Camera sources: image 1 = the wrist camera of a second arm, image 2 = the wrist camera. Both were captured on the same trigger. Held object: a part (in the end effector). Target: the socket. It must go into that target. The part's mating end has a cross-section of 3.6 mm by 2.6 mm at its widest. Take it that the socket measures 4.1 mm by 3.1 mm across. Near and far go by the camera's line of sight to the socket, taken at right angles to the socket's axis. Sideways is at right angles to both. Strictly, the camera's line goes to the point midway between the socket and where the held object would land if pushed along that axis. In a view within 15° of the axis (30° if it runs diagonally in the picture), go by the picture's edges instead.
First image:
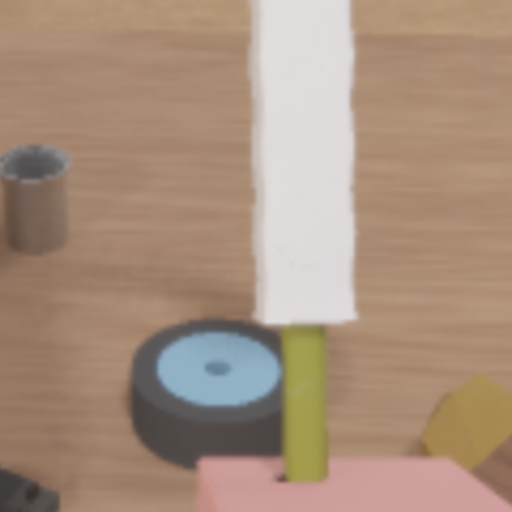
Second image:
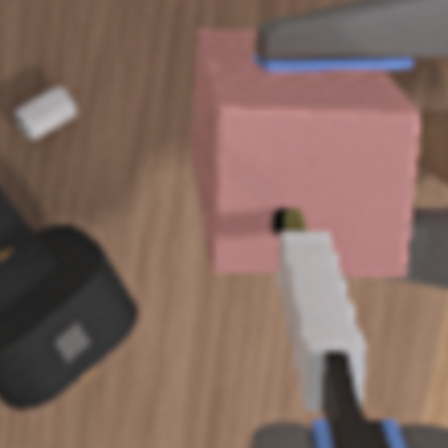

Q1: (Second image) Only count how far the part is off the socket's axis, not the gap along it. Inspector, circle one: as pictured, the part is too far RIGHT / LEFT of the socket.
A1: Right
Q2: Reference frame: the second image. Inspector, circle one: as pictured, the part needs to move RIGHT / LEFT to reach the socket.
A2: Left
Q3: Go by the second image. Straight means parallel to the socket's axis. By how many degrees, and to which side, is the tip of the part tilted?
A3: 2° to the right
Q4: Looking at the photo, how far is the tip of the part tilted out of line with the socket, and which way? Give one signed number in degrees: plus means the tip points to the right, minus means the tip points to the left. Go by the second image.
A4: 2°
